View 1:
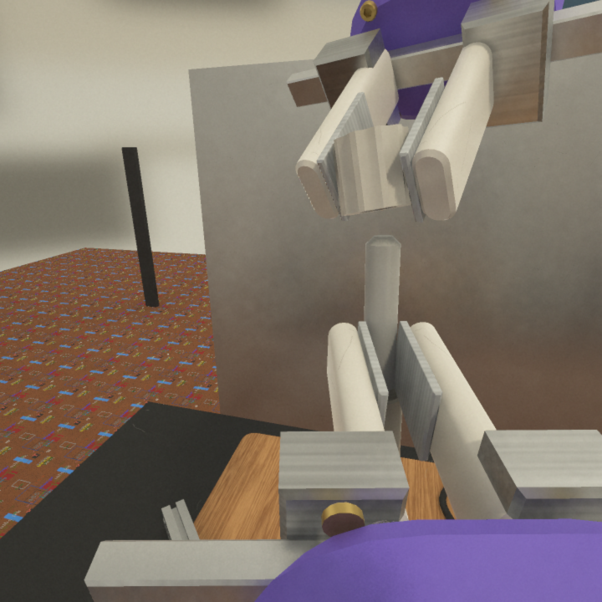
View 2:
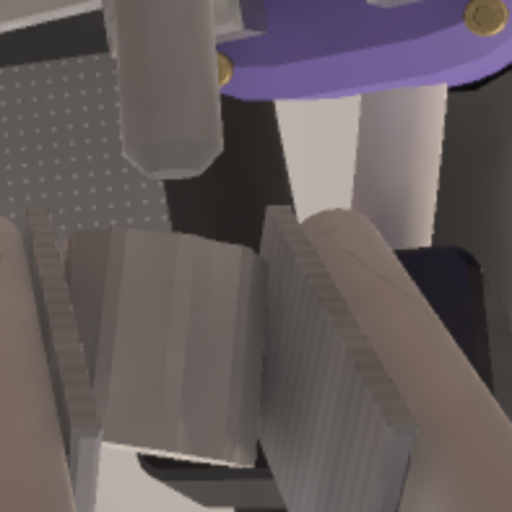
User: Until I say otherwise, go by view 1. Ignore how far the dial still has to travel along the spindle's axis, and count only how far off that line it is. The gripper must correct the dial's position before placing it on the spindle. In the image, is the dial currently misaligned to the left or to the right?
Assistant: To the left
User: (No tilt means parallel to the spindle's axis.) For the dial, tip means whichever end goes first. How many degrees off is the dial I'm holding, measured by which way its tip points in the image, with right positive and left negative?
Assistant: 8.5°
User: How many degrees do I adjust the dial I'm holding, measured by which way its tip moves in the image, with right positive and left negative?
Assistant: -8.5°
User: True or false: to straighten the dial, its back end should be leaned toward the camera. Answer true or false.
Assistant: true
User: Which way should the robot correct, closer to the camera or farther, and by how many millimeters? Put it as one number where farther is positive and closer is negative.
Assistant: +1.4 mm
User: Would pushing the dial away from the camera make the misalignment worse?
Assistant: No
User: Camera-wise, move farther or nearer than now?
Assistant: Farther
